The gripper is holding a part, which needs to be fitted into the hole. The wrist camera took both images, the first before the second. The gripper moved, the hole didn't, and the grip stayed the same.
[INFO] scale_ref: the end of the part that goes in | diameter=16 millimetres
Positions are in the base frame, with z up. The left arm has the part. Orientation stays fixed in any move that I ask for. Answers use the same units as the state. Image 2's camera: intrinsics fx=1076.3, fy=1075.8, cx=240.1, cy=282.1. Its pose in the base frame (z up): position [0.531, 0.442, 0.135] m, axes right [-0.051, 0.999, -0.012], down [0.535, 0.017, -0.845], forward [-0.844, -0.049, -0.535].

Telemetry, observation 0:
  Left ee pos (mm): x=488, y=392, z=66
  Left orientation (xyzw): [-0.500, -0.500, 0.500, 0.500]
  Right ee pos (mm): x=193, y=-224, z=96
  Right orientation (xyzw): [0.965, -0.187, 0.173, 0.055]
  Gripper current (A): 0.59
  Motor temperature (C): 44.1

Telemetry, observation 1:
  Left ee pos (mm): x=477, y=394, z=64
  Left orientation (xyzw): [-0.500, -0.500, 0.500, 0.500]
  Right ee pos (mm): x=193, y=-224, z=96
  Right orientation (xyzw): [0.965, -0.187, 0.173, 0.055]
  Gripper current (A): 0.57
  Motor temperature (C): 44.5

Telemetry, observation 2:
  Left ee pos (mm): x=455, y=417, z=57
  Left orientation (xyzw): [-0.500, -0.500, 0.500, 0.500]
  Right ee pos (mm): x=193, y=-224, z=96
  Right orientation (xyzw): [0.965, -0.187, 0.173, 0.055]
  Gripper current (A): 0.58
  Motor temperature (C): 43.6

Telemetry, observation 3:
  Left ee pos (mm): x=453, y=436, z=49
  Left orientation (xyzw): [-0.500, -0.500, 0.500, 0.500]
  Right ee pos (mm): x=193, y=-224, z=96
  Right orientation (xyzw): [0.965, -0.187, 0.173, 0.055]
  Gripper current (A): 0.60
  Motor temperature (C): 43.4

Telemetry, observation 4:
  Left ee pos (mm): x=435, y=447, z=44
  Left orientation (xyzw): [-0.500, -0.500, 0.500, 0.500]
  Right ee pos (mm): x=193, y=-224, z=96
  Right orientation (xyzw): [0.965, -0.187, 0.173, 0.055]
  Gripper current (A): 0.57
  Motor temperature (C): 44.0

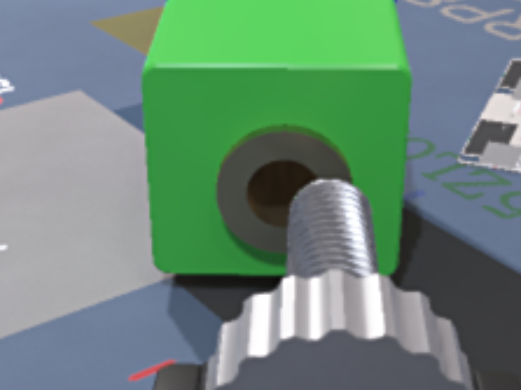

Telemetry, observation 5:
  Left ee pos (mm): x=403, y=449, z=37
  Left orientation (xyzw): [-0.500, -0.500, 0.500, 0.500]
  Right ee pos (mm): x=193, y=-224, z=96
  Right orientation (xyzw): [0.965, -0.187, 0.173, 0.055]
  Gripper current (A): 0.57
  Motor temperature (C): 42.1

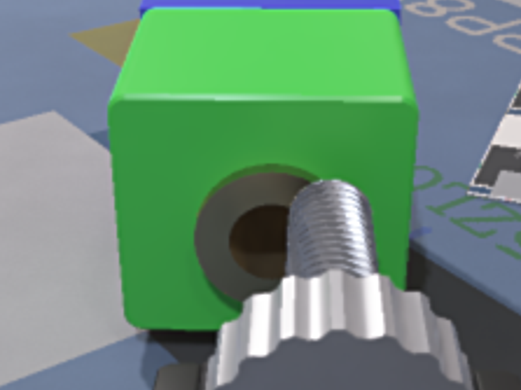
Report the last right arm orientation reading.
[0.965, -0.187, 0.173, 0.055]
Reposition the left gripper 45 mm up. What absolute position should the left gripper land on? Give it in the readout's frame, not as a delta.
x=403, y=449, z=82
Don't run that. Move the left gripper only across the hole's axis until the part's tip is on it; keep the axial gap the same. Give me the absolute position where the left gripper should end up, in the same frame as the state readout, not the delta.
x=403, y=438, z=29
